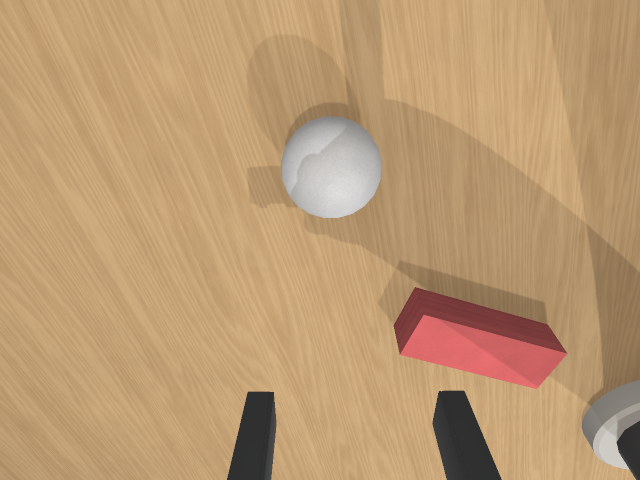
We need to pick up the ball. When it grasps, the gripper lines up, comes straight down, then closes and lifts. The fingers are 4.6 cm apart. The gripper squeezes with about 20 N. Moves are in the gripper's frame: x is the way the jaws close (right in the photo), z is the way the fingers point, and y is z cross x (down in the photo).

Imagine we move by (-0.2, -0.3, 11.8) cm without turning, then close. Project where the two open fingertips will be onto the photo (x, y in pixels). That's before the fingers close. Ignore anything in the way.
(291, 211) and (379, 211)

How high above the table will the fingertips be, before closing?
2.8 cm

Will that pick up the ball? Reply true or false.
false
